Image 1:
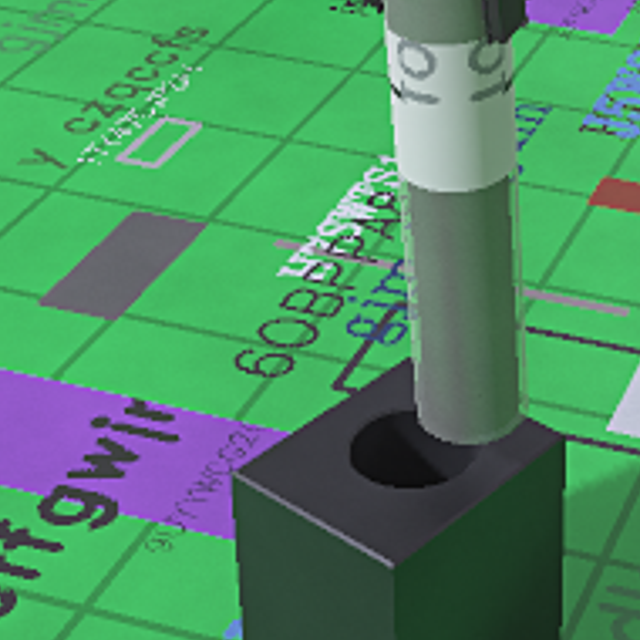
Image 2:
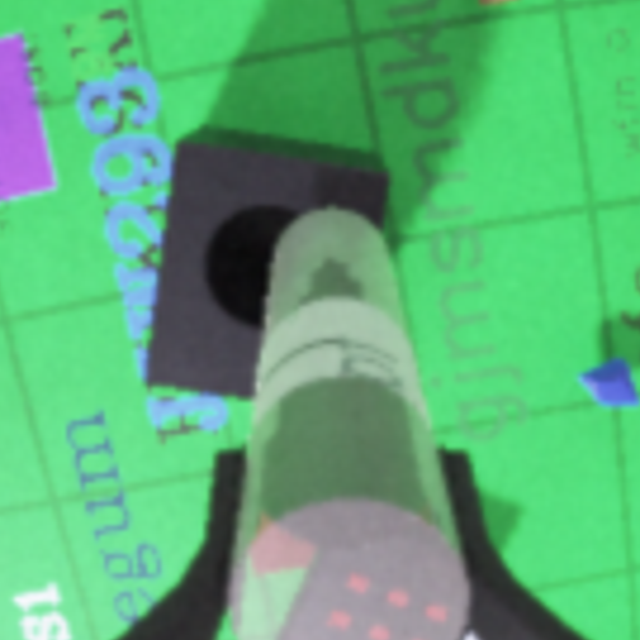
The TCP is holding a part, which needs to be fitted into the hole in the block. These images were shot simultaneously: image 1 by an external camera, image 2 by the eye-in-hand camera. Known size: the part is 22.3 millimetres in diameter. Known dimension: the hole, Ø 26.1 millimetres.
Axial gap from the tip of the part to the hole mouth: 12 mm
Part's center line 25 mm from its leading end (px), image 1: (467, 313)
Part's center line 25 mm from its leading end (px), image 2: (333, 300)
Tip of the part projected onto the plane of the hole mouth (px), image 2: (330, 253)

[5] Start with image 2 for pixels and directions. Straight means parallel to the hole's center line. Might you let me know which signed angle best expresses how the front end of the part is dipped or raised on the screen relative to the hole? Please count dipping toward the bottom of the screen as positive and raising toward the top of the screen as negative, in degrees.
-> -5°
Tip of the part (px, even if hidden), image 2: (331, 263)
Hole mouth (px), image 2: (268, 268)

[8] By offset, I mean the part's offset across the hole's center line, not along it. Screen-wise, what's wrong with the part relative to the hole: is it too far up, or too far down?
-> It's too far up on the screen.

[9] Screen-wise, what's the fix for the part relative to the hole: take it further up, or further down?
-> Take it further down on the screen.

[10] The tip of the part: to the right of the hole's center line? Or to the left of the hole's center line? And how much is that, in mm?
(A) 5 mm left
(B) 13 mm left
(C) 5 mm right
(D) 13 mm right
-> D

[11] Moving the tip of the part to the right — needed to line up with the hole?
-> No
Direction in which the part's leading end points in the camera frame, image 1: [-0.01, 0.85, 0.52]
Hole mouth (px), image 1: (413, 445)
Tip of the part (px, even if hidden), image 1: (473, 410)
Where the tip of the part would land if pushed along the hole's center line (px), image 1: (473, 457)
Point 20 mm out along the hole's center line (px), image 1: (411, 366)
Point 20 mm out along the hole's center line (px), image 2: (264, 287)

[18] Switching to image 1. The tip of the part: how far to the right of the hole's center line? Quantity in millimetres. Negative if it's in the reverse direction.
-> +12

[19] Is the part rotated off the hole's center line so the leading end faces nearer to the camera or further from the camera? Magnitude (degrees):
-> 4 deg further

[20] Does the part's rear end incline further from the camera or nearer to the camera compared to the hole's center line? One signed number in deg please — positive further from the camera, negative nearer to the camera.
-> -4
